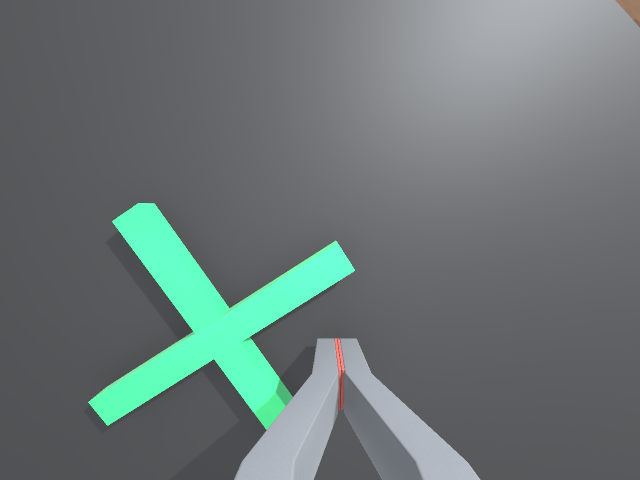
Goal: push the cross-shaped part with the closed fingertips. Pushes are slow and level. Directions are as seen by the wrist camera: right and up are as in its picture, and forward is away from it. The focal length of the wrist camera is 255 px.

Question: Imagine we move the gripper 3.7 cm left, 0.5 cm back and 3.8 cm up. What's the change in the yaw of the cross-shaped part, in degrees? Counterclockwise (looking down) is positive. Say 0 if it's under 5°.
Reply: 20
